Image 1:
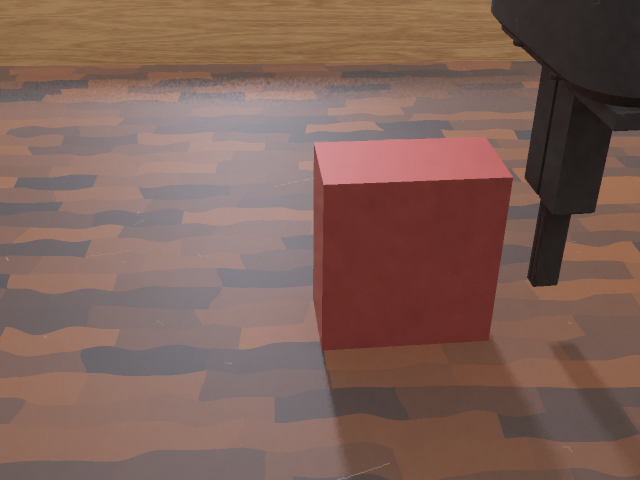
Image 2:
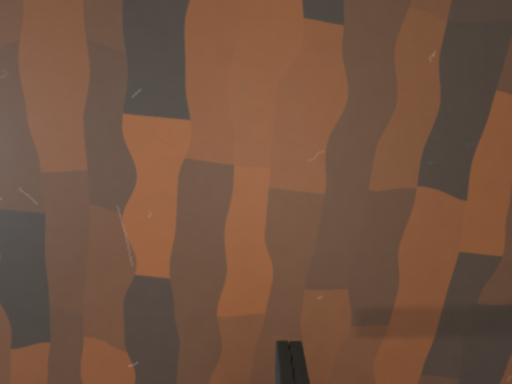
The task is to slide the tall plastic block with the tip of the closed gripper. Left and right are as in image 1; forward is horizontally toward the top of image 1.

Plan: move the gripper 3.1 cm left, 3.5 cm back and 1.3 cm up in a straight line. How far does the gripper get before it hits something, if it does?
About 2.5 cm
